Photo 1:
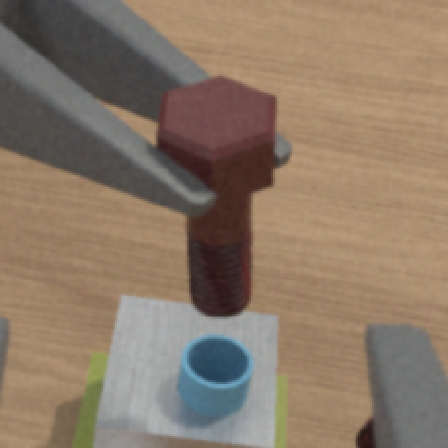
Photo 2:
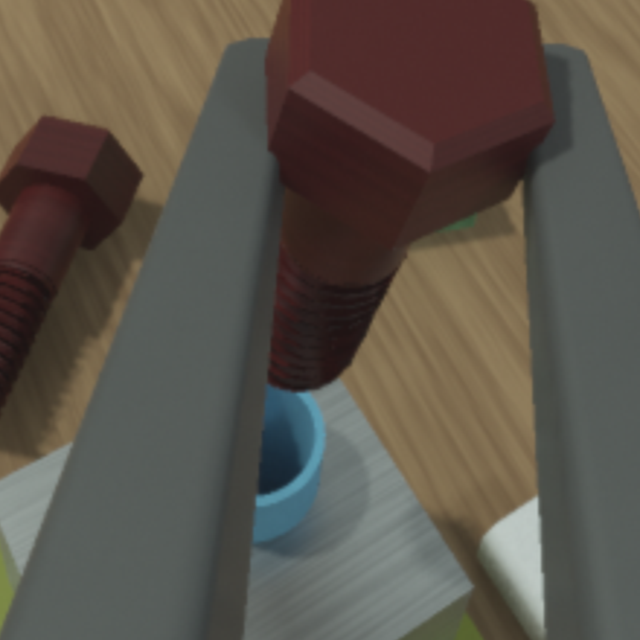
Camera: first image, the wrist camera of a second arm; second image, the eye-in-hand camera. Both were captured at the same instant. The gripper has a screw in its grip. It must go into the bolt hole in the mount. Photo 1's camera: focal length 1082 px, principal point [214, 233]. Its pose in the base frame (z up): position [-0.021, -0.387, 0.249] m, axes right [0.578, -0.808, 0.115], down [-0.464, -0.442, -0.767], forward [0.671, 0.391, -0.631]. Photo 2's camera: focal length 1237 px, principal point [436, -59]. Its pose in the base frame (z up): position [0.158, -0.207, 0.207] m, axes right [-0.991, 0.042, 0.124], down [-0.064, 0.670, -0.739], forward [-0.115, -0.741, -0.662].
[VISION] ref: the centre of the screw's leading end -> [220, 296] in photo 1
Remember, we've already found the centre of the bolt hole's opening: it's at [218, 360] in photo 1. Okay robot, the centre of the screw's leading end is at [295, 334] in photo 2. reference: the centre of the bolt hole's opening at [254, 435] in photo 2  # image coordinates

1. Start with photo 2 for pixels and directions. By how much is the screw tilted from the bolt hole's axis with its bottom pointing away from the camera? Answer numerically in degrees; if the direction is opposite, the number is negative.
3
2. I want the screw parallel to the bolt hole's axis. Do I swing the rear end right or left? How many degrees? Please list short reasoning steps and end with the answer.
Bottom at [295, 334]
50 mm back along its center line: [399, 93]
If it were straight, that would be at [320, 65]
The difference has a component of 80.5 px right
At about 10.18 px/mm, that's 80.5 / 10.18 = 7.9 mm
Its rear end leans asin(7.9 / 50) = 9° that way, so its bottom points left
So: 9 degrees left
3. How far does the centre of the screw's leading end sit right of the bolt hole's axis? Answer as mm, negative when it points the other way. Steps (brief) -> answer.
Bottom at [295, 334], bolt hole at [254, 435]
Gap along the axis ≈ 26.5 mm
Pushed straight in, it lands at [285, 435]
Its miss has a component of 31.4 px right
Scale that way ≈ 7.23 px/mm
Offset = 31.4 / 7.23 = 4.3 mm
So: 4.3
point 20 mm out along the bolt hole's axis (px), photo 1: [227, 306]
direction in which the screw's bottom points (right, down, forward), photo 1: [0.02, 0.71, 0.71]
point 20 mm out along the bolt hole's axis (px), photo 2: [258, 361]
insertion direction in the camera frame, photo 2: [-0.12, 0.74, 0.66]
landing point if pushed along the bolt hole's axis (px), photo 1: [209, 369]
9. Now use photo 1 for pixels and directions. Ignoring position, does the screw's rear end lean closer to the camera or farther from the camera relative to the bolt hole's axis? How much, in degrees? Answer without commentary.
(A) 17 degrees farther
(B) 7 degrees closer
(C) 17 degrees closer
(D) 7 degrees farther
B
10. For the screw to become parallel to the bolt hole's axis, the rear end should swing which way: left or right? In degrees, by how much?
7 degrees right
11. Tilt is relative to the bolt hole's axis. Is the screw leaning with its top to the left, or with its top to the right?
Top to the left
